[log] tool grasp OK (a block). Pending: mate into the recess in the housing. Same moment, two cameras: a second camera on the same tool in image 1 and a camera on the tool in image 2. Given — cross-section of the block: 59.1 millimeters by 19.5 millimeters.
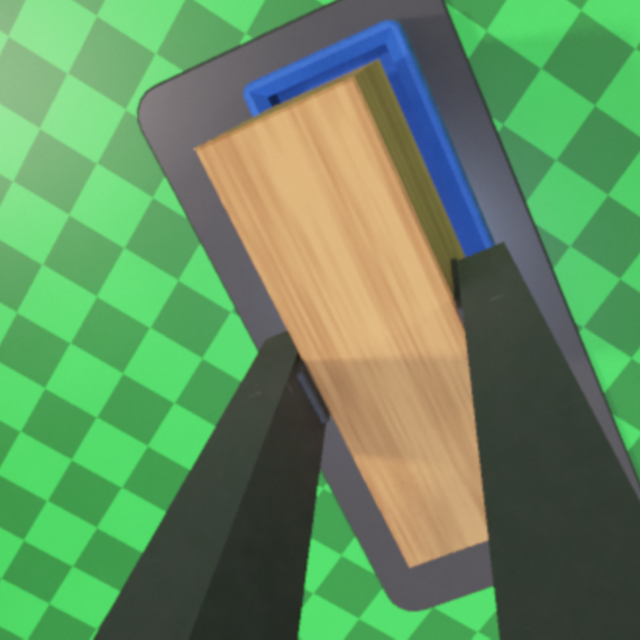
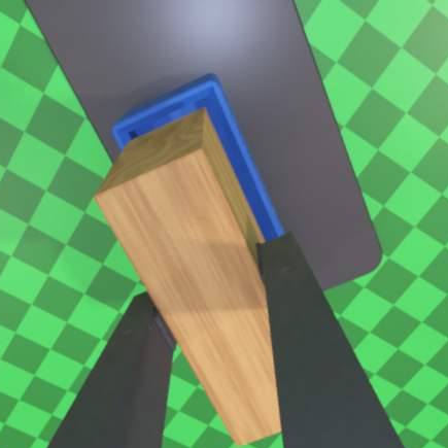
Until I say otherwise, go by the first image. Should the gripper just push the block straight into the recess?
Yes. It's lined up and straight, so push it straight in.
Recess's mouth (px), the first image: [400, 237]
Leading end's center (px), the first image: [399, 250]
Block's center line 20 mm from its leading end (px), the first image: [393, 289]
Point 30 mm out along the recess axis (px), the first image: [391, 292]
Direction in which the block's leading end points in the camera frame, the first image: [0.03, -0.29, 0.96]
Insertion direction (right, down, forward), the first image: [0.02, -0.29, 0.96]
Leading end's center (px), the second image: [218, 232]
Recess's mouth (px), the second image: [219, 224]
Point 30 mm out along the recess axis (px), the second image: [220, 275]
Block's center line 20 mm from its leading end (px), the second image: [220, 267]
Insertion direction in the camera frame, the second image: [-0.03, -0.40, 0.91]
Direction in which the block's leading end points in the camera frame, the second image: [-0.03, -0.40, 0.91]
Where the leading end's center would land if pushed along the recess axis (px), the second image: [218, 222]
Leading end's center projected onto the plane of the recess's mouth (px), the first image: [400, 240]
